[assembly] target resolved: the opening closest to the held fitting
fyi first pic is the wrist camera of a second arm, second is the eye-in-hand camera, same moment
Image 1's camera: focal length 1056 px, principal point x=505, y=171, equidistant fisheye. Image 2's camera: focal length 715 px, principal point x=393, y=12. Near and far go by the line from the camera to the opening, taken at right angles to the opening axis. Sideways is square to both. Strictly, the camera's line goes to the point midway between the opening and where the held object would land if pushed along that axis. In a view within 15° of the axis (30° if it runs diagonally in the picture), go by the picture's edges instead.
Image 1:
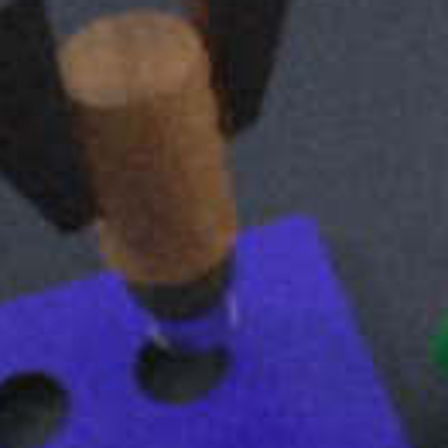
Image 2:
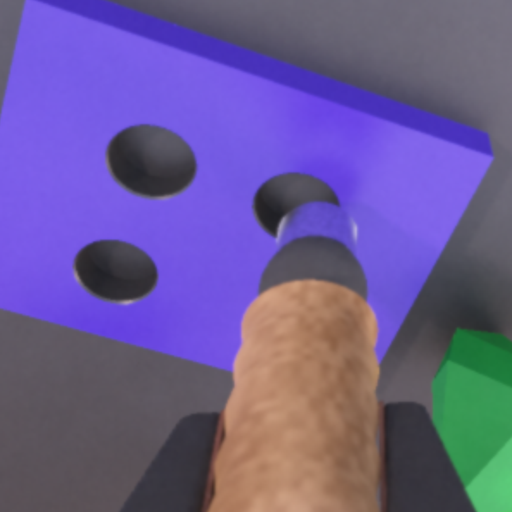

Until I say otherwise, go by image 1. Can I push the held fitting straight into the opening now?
No. Swing the held fitting's back end 2 degrees left, pivoting on its tip. Shift the held fitting 5.3 mm left and 2.2 mm to the near side. Then slide it straight in.
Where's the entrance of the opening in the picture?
x=181, y=363
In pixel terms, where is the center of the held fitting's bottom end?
x=194, y=321
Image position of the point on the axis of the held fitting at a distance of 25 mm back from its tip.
x=170, y=234
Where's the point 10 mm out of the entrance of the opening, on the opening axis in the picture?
x=169, y=333
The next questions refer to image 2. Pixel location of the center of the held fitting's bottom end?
x=318, y=231
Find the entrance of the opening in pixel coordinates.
x=296, y=208
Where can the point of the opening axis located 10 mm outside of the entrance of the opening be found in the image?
x=290, y=239
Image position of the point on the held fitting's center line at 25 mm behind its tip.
x=310, y=325
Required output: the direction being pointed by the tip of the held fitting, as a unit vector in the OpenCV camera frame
[-0.04, -0.42, 0.91]
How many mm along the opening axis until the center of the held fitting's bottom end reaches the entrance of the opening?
8.1 mm
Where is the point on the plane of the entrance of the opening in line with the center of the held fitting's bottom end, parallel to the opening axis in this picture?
x=321, y=207
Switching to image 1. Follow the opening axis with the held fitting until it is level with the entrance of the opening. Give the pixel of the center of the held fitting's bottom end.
x=202, y=346
